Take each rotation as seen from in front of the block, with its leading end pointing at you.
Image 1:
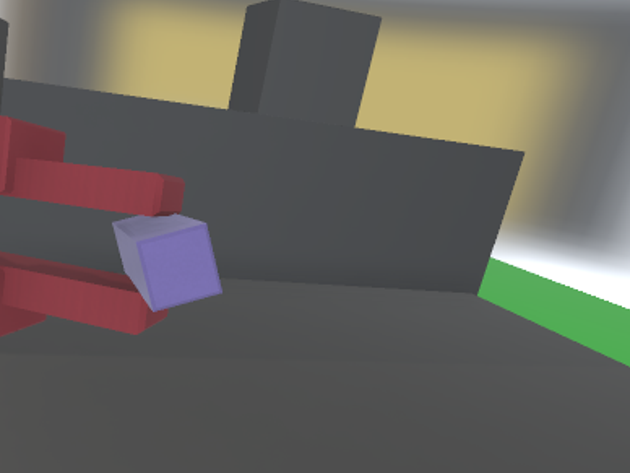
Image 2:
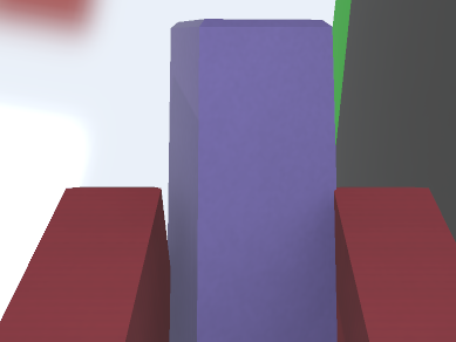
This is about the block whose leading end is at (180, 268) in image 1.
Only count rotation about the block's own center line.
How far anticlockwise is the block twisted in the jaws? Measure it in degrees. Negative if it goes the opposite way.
21

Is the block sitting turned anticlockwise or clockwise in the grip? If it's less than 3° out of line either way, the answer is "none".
Anticlockwise
